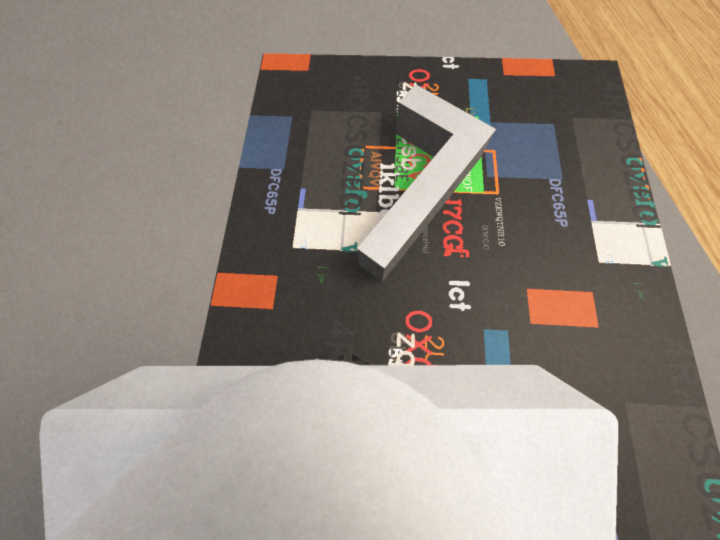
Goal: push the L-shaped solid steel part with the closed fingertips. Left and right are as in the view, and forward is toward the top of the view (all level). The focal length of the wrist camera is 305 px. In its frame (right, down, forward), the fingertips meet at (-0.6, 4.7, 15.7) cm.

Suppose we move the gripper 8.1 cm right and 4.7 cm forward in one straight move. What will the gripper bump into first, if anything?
Nothing

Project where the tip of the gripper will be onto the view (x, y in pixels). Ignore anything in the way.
(495, 271)

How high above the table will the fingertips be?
0.9 cm

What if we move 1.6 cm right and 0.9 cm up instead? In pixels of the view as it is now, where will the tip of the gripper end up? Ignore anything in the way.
(381, 360)

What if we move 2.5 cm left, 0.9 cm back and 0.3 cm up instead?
(297, 379)

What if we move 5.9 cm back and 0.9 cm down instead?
(348, 487)
